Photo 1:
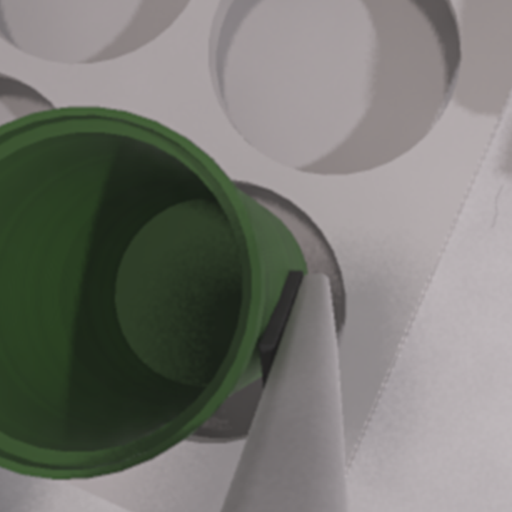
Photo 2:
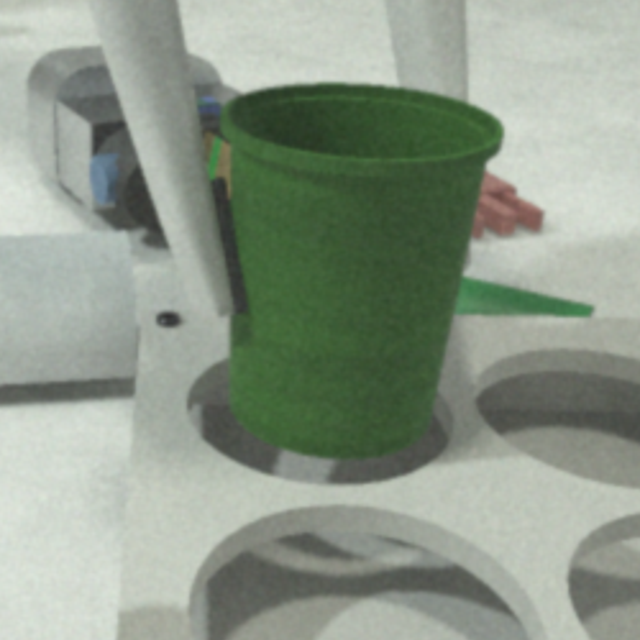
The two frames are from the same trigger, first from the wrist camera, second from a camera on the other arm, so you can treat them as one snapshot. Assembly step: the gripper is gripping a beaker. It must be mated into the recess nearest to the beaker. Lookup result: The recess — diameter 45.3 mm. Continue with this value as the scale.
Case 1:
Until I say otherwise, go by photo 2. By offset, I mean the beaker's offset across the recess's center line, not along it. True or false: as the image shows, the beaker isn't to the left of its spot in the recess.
True
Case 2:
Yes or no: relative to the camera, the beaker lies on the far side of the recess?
No
